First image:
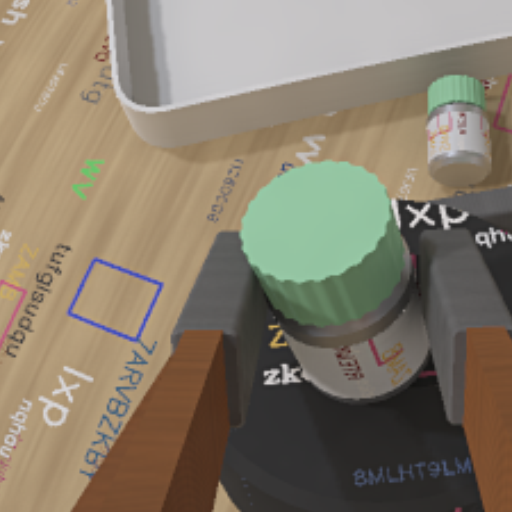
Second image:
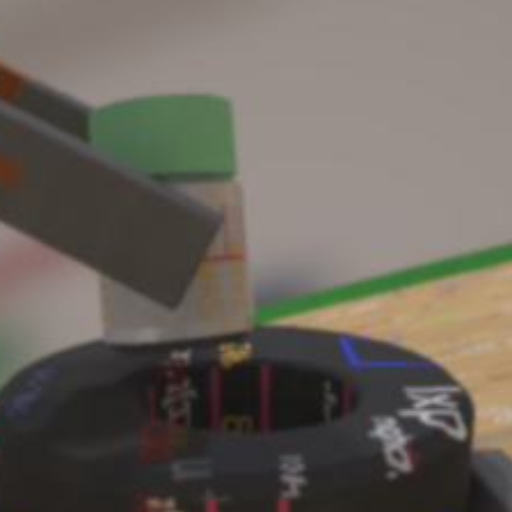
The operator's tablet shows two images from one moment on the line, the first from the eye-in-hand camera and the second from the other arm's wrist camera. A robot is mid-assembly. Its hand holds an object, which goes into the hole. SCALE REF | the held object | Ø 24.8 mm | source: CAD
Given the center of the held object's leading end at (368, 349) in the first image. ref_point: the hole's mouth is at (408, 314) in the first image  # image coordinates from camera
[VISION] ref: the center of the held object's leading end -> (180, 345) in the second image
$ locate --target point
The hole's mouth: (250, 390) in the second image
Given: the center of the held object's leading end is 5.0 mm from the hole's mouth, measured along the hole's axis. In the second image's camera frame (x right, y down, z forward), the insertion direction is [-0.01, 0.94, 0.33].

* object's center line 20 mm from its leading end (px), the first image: (343, 289)
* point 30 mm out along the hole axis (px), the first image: (407, 206)
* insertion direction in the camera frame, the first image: [0.02, 0.75, 0.66]
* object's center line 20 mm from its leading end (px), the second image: (169, 223)
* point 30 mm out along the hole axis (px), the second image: (249, 197)
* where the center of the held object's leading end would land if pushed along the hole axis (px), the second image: (181, 374)
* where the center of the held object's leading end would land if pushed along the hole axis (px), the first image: (369, 364)
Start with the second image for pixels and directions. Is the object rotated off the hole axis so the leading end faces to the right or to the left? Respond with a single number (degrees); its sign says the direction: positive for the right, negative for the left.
4
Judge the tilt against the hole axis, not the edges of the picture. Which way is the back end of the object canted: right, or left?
It's canted left.
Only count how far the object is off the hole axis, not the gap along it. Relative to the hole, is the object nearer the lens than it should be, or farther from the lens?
Farther
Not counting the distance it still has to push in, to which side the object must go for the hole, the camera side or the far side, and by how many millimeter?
To the camera side, 9.2 mm.
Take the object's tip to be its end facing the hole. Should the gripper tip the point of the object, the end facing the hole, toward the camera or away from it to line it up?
Away from it
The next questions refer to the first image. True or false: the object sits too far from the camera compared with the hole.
False
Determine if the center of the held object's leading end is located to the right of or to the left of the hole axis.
left
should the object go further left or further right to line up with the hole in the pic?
further right
